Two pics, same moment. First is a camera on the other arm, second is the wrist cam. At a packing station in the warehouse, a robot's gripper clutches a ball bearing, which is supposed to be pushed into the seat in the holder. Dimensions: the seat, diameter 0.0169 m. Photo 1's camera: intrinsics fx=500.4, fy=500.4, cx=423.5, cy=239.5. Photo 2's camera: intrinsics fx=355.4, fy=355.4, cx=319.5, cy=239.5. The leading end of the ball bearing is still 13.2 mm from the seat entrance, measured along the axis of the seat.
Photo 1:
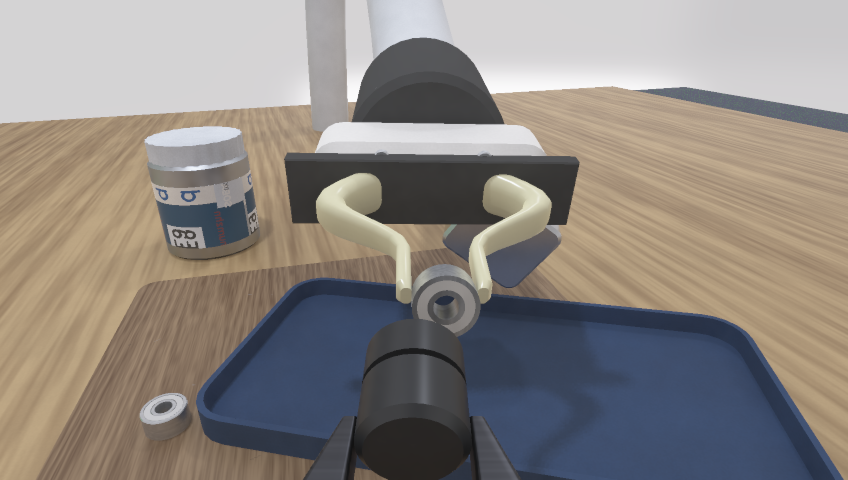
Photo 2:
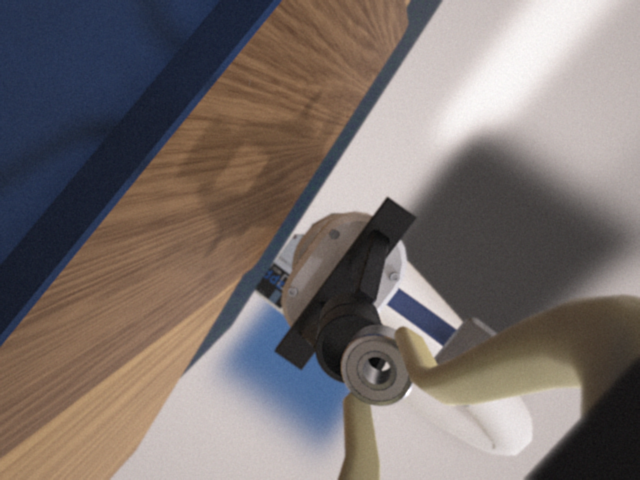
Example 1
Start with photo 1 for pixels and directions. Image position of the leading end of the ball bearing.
(446, 307)
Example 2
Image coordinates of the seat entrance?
(414, 355)
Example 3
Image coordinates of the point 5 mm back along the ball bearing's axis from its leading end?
(444, 299)
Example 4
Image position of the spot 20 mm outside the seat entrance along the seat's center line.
(416, 299)
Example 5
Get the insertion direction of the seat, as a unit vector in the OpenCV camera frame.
[0.00, 0.50, -0.87]
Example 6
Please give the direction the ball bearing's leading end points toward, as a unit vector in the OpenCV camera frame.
[0.05, 0.29, -0.96]
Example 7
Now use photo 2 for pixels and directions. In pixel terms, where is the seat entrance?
(351, 350)
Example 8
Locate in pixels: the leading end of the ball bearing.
(380, 357)
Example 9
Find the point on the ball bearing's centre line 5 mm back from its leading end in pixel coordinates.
(378, 365)
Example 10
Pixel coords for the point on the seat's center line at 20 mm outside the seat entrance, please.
(354, 388)
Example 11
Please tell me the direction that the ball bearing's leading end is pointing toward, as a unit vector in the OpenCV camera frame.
[0.26, -0.03, 0.96]
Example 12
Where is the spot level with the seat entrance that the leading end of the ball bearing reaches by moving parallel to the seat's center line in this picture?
(374, 336)
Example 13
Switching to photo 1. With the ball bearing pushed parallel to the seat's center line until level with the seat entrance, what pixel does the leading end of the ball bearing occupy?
(448, 345)
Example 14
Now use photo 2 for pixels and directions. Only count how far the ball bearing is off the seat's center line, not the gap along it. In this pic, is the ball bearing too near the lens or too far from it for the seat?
Too near
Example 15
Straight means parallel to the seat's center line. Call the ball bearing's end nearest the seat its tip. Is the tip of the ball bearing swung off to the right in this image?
Yes.
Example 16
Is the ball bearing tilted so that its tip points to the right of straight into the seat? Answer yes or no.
yes
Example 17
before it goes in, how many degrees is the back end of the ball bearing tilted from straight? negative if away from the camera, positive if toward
+7°
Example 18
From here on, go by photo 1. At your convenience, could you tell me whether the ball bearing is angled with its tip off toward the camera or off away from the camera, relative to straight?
Toward
